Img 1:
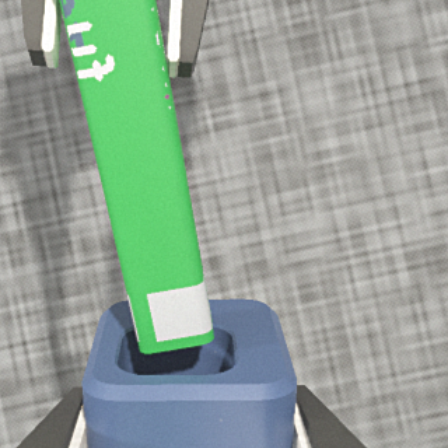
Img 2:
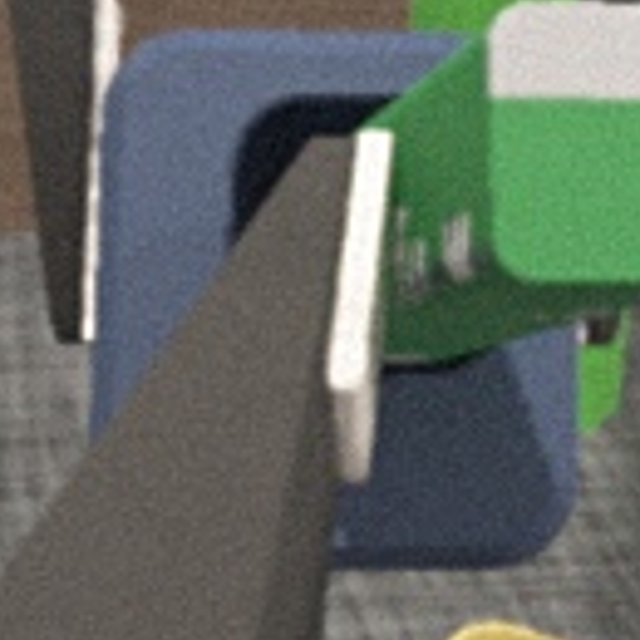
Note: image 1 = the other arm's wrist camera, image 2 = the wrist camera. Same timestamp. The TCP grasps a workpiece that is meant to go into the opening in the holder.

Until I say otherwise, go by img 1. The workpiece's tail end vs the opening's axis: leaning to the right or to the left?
left
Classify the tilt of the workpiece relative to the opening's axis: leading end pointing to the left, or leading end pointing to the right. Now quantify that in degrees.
right, 10°
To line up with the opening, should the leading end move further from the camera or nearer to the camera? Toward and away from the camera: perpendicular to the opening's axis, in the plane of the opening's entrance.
nearer
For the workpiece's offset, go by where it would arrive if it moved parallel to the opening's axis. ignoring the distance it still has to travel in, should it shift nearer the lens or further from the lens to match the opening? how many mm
nearer the lens, 3 mm
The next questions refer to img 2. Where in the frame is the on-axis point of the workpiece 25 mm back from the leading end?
(431, 240)
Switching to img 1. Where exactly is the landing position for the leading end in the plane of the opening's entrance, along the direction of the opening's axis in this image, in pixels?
(176, 340)
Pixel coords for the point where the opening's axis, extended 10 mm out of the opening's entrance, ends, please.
(176, 298)
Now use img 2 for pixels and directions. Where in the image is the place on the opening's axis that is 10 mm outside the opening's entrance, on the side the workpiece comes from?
(369, 222)
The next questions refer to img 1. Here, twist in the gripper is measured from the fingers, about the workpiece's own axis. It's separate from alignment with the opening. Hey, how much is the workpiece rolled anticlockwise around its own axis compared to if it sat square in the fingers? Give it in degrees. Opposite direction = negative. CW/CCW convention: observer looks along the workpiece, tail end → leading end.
0
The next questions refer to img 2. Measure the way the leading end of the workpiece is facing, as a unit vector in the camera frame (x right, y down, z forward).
[-0.23, 0.19, 0.95]
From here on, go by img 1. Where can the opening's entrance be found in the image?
(176, 347)
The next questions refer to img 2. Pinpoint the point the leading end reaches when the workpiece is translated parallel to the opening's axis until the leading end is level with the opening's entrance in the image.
(367, 273)
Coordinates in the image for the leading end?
(368, 271)
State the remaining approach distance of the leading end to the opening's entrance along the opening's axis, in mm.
2 mm
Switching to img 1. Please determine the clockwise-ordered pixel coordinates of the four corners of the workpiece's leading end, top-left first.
(142, 324), (210, 312), (214, 343), (139, 355)
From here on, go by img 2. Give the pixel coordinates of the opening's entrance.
(367, 235)
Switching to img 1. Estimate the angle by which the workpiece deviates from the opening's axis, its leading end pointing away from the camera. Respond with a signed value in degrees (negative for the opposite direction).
0
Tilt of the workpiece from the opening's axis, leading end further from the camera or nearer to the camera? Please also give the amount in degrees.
0°
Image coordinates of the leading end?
(176, 333)
